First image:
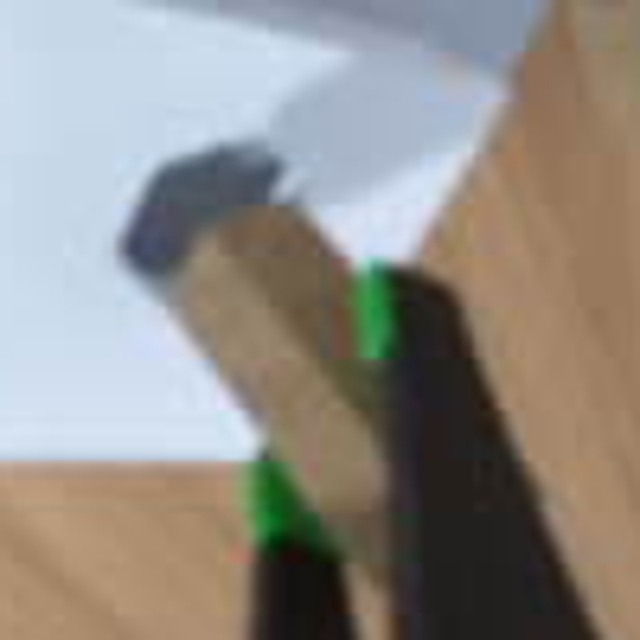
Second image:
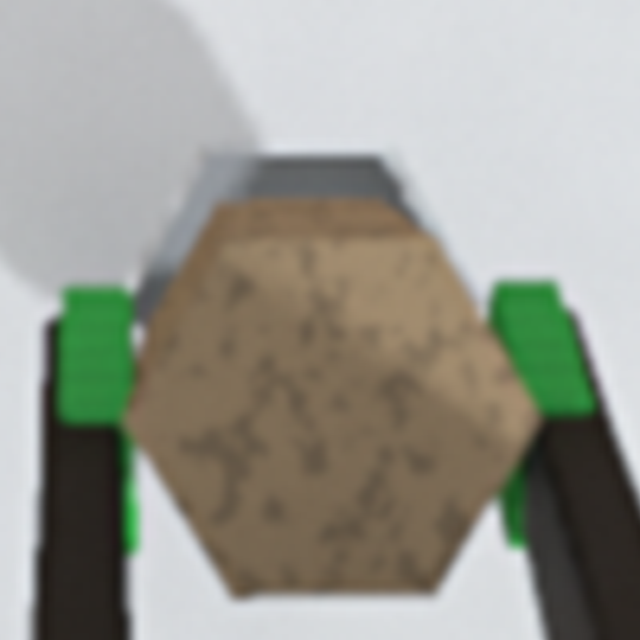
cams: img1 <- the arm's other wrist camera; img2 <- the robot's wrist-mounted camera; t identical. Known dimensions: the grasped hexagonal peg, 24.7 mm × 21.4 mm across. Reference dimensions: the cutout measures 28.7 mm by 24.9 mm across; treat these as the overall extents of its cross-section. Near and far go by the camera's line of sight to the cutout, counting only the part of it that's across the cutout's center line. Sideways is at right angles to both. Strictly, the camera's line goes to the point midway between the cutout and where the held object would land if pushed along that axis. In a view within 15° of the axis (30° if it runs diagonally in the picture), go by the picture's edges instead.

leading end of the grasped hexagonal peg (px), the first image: [251, 274]
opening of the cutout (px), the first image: [213, 224]
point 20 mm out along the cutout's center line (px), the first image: [280, 315]
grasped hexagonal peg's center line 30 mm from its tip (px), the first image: [370, 421]
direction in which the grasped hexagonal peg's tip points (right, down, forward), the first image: [-0.49, -0.67, 0.55]
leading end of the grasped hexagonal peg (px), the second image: [298, 338]
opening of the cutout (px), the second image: [298, 305]
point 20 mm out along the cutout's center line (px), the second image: [320, 327]
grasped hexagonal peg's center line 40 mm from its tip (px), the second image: [324, 400]
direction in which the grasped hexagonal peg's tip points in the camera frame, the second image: [-0.03, -0.19, 0.98]
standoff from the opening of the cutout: 13 mm
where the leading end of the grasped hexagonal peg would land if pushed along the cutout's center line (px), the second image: [284, 322]
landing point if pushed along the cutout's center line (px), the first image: [208, 216]
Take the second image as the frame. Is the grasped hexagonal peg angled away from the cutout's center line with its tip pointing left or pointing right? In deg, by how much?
right, 2 degrees
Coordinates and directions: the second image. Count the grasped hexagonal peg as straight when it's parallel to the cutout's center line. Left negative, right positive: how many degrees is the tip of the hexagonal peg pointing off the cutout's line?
2°
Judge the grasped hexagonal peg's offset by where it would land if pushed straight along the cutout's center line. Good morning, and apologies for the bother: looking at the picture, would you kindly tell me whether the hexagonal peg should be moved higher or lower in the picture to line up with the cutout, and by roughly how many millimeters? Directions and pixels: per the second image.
Higher, by 1 mm
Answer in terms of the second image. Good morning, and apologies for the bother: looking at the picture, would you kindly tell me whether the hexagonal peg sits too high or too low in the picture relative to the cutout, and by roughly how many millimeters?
Too low, by 1 mm
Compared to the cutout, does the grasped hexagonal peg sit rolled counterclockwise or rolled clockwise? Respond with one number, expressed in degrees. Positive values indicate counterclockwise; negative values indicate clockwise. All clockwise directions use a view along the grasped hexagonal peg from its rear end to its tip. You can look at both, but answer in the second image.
0
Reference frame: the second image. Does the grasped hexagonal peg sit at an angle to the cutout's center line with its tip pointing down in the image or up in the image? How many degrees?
0 degrees
